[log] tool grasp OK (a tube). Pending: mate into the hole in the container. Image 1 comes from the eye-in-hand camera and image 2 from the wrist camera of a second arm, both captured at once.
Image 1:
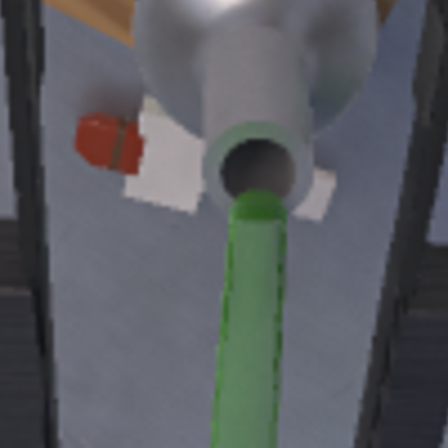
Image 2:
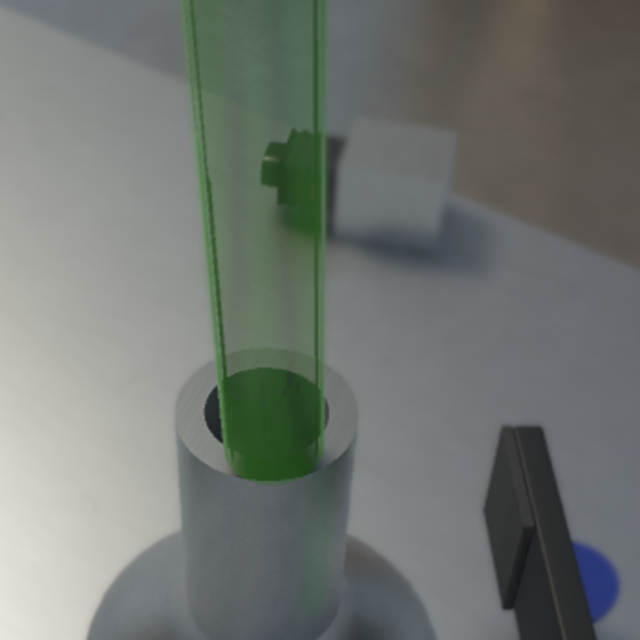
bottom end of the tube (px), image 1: (258, 214)
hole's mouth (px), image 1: (258, 173)
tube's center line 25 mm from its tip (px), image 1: (252, 312)
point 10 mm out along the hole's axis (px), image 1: (259, 208)
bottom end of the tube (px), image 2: (273, 446)
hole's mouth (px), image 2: (266, 411)
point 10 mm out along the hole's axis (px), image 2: (268, 337)
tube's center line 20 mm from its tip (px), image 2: (266, 291)
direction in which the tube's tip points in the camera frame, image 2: [0.03, 0.61, 0.79]
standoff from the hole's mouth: 1.9 mm
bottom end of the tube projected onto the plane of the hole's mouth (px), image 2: (273, 459)
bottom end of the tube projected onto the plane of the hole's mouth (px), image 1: (258, 208)

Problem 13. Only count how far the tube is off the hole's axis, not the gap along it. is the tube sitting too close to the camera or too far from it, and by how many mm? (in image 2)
too close to the camera, 6.5 mm

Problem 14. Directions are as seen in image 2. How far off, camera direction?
6.5 mm too close to the camera.

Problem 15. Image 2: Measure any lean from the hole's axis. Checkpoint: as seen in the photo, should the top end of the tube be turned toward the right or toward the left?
right

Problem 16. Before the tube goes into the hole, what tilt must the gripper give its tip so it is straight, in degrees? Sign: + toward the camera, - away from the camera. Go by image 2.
+2°

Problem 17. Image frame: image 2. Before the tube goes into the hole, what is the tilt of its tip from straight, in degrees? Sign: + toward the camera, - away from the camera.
-2°

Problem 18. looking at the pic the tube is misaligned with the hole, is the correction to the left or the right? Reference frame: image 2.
to the left

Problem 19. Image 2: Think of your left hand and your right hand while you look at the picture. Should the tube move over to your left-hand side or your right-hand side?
It should move over to the left-hand side.
